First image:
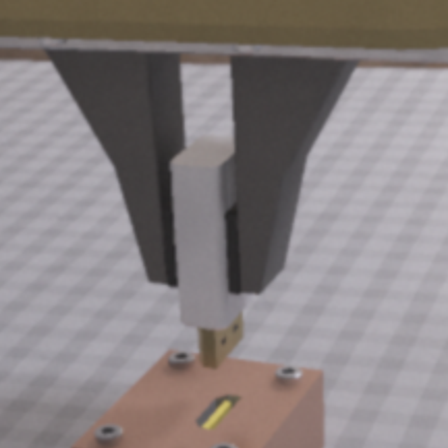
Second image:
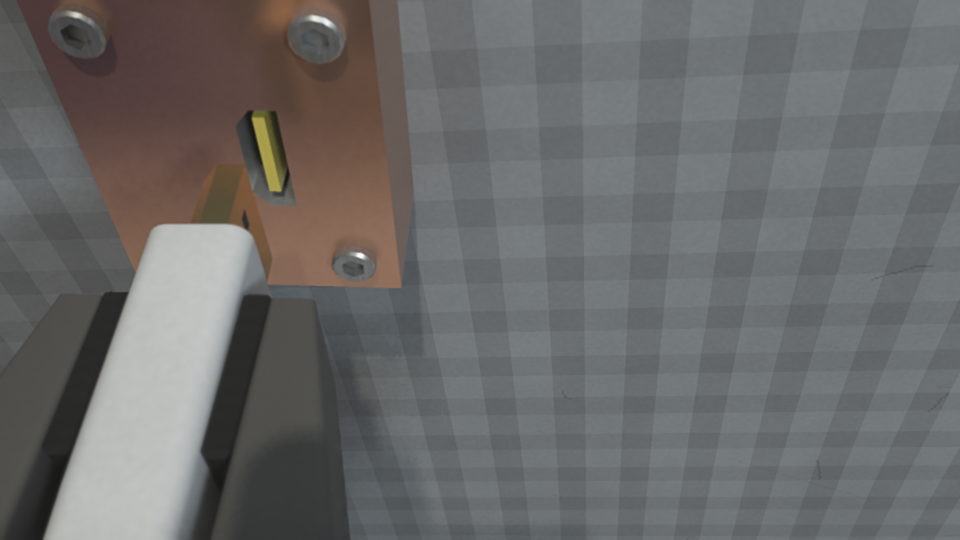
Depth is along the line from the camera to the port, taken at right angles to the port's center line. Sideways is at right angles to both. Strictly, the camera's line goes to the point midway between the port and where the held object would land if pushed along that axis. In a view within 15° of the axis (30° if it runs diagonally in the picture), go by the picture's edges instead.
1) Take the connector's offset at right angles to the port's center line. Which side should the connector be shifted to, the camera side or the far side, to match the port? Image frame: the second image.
The far side, 3 mm.
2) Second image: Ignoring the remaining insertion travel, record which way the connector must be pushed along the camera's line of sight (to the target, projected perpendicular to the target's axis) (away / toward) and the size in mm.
Away, 3 mm
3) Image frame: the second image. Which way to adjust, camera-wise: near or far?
Far.
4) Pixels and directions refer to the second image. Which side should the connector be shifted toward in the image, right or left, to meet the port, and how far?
Right, 1 mm
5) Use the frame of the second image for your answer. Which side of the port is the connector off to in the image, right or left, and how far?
Left, 1 mm
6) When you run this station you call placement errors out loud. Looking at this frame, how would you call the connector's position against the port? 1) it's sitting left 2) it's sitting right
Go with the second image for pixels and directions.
1
